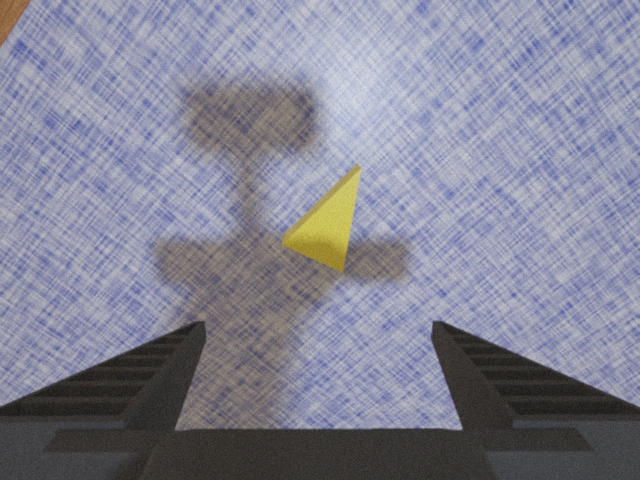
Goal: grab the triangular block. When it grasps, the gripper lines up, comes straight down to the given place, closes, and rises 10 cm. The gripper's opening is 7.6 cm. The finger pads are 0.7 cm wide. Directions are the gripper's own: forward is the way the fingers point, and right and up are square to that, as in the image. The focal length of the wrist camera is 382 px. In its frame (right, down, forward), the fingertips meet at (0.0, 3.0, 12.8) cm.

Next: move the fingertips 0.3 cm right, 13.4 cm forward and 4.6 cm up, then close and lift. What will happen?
The fingers miss it, and close on air.

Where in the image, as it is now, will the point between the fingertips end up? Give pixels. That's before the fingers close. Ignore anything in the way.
(323, 149)
